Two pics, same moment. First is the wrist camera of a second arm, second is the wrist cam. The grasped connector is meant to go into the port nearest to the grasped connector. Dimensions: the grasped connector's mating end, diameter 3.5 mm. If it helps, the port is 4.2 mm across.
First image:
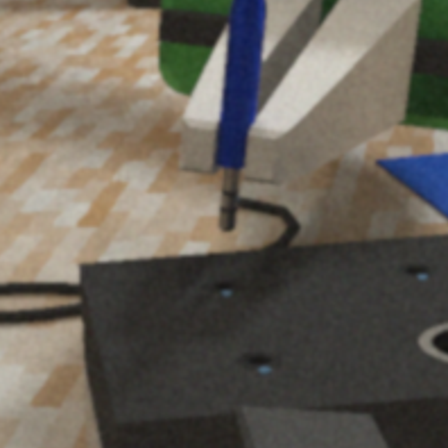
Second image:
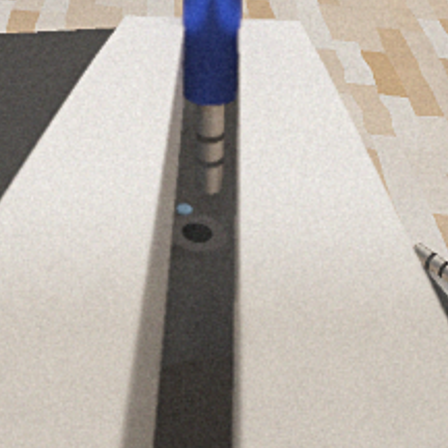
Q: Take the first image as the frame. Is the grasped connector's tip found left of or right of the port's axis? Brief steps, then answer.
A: Lower end at [226, 230], port at [222, 286]
Gap along the axis ≈ 10.3 mm
Pushed straight in, it lands at [227, 278]
Its miss has a component of 5.0 px right
Scale that way ≈ 4.95 px/mm
Offset = 5.0 / 4.95 = 1.0 mm
Final answer: right
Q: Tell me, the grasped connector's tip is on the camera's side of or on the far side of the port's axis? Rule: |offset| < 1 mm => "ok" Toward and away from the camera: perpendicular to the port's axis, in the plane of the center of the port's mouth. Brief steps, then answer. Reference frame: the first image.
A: The first image: lower end at [226, 230], port at [222, 286]
The second image: lower end at [208, 189], port at [197, 232]
Let g be the gap along the axis, d the offset away from the first image's camera, and s the offset to the right in the first image
s ≈ 1.0 mm
In the first image it looks 11.4 mm out along the axis: 0.94 g + 0.34 d = 11.4
In the second image it looks 5.4 mm out along the axis: 0.81 g - 0.56 d - 0.18 s = 5.4
Solving: g = 10.3 mm, d = 5.0 mm
Final answer: far side
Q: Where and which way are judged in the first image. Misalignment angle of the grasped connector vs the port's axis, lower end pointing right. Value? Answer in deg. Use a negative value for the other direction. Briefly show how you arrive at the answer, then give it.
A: Lower end at [226, 230]
30 mm back along its center line: [241, 84]
If it were straight, that would be at [223, 83]
The difference has a component of 17.8 px right
At about 5.17 px/mm, that's 17.8 / 5.17 = 3.4 mm
Its back end leans asin(3.4 / 30) = 7° that way, so its lower end points left
Final answer: -7
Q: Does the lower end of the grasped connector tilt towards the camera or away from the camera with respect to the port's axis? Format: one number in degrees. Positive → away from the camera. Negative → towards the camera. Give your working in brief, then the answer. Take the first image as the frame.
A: Lower end at [226, 230]
30 mm back along its center line: [241, 84]
If it were straight, that would be at [223, 83]
The difference has a component of 0.8 px towards the camera
At about 1.14 px/mm, that's 0.8 / 1.14 = 0.7 mm
Its back end leans asin(0.7 / 30) = 1° that way, so its lower end points away from the camera
Final answer: +1
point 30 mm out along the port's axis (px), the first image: [219, 141]
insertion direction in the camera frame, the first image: [0.07, 0.93, 0.36]
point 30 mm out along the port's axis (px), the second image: [229, 32]
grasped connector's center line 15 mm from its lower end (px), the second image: [210, 83]
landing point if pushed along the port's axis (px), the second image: [197, 256]
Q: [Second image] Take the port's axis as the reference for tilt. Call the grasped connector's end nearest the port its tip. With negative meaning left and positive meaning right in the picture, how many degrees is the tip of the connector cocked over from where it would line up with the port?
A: 7°
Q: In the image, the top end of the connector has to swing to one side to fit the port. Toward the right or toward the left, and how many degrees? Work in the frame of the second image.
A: Toward the right, 7°
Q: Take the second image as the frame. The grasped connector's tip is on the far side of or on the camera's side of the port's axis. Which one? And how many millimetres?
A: camera's side, 4.9 mm
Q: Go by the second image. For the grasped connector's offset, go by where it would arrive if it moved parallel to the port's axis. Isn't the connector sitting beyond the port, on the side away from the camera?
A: No
